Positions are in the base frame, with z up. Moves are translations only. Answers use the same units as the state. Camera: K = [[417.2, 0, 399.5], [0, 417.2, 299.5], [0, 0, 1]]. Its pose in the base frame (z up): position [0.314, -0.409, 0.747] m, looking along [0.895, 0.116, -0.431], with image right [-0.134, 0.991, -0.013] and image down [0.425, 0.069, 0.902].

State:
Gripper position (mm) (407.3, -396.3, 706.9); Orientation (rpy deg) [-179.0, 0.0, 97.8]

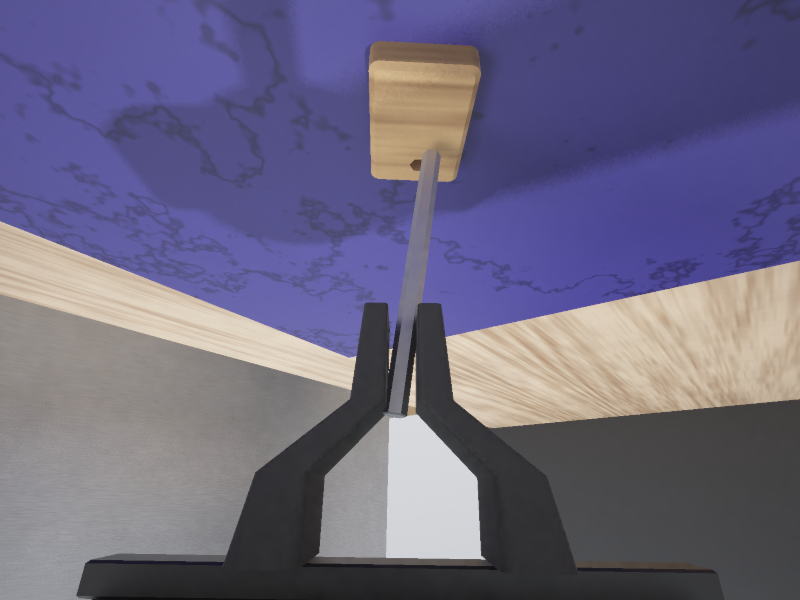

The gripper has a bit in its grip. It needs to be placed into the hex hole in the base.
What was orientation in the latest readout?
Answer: [-179.0, 0.0, 97.8]
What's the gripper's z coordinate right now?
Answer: 706.9 mm
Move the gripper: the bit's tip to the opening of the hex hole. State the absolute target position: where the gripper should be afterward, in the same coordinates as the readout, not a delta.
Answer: (416.7, -398.7, 702.7)
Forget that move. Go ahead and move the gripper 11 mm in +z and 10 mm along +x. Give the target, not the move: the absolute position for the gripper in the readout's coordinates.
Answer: (417.3, -396.3, 717.9)
